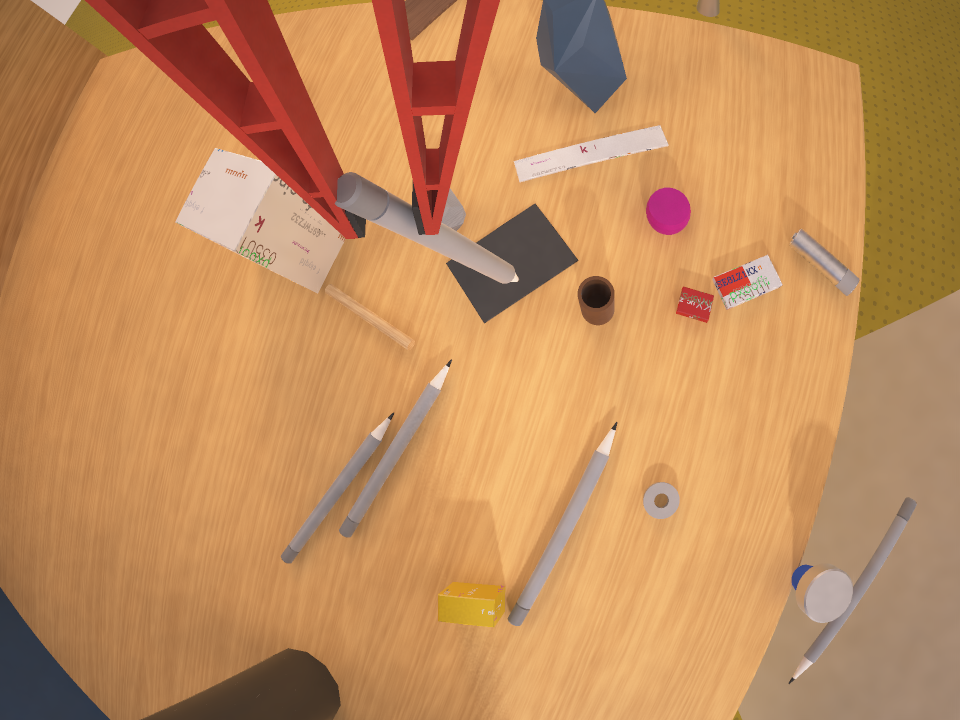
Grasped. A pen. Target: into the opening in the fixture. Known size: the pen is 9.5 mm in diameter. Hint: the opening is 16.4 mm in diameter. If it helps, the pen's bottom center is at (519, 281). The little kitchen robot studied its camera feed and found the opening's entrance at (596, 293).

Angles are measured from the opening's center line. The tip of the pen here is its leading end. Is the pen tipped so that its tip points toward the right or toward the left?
Its tip points toward the right.
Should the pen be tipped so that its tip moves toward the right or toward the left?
Its tip should move toward the left.
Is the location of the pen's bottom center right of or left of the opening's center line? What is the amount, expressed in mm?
left, 35.3 mm
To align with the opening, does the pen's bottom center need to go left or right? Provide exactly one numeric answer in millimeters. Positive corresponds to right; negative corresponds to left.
35.3
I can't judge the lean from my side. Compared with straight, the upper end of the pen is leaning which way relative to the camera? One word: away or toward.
toward
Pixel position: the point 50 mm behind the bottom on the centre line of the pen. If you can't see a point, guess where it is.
(479, 259)
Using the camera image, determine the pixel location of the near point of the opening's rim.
(601, 307)
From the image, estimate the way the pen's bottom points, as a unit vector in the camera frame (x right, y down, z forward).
[0.39, 0.03, 0.92]
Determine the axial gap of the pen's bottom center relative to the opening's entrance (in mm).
37.8 mm
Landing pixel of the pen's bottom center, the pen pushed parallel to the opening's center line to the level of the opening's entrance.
(531, 301)
